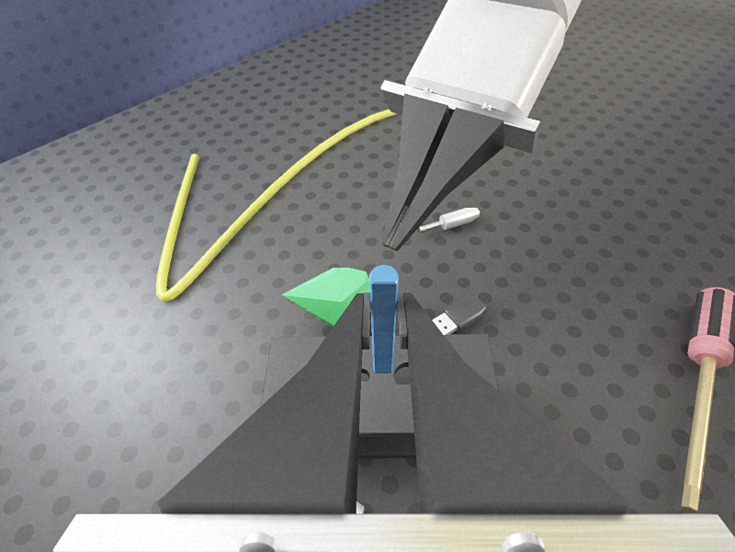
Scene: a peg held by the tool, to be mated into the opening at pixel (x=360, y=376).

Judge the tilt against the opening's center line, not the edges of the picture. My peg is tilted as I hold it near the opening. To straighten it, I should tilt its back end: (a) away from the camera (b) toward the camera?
a

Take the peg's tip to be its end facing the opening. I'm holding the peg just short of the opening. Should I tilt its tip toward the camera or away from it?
Toward the camera.

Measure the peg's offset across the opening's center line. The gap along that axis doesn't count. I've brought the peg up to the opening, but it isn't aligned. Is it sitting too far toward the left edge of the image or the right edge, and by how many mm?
The right edge, 10 mm

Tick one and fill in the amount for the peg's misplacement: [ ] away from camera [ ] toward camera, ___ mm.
Toward camera, 6 mm

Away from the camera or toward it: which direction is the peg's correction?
Away from the camera.

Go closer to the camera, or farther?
Farther.
